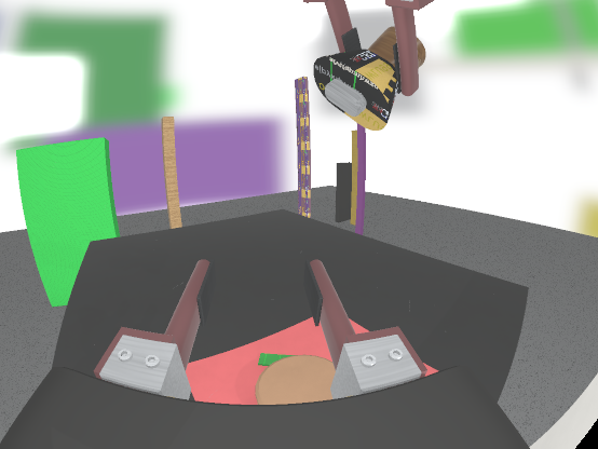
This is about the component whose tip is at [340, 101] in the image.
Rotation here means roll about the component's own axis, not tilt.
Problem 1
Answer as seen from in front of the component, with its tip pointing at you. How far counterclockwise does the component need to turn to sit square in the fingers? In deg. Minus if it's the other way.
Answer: +19.4

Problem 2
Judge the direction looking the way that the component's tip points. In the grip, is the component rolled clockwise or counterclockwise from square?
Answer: Counterclockwise

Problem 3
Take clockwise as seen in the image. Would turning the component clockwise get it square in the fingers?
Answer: No

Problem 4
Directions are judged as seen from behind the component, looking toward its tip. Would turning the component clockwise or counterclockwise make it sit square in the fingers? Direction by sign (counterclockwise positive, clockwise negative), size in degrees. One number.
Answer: -19.4
